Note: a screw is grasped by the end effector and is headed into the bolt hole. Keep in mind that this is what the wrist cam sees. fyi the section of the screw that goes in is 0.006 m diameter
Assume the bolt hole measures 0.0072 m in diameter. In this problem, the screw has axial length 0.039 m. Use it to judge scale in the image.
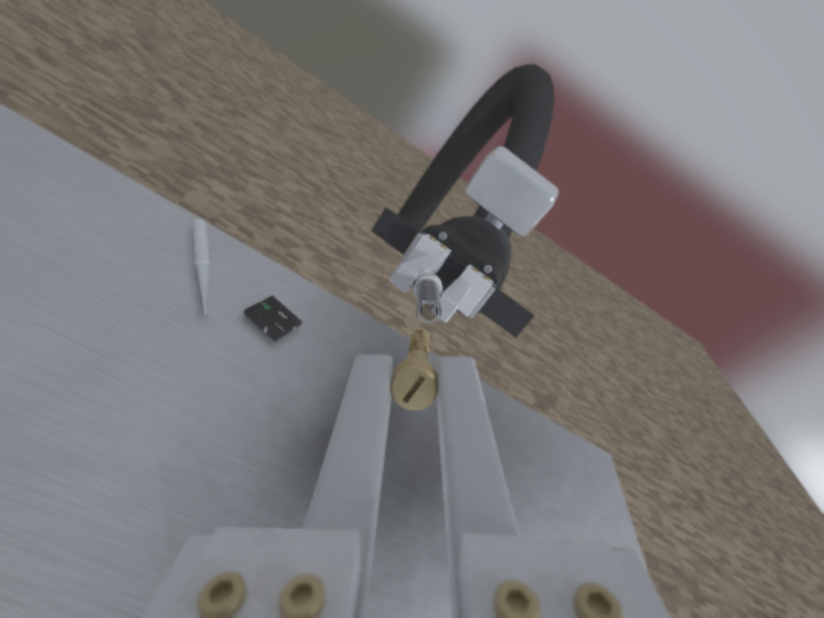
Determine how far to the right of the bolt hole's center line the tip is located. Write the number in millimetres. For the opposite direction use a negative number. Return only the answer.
-3

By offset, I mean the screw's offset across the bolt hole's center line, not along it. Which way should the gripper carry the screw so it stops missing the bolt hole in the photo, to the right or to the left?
It should carry it to the right.

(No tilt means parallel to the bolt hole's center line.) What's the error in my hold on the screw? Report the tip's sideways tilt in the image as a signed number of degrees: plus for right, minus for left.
2°

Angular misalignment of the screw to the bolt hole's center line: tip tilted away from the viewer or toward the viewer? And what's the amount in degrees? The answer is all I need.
8 degrees away

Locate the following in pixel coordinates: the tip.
[420, 337]

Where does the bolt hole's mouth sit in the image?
[429, 311]

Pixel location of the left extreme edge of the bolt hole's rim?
[419, 312]

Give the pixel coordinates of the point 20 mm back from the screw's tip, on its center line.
[417, 359]

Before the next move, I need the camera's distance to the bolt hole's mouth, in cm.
15.1 cm

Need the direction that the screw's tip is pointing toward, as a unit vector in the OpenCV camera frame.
[0.06, -0.24, 0.97]

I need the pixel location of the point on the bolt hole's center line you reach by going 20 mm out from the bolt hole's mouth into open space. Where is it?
[430, 334]

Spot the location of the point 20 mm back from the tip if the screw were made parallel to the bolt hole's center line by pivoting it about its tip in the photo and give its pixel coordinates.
[420, 368]

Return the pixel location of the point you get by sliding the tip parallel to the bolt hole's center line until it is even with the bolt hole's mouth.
[420, 311]

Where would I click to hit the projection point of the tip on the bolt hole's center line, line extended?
[430, 337]
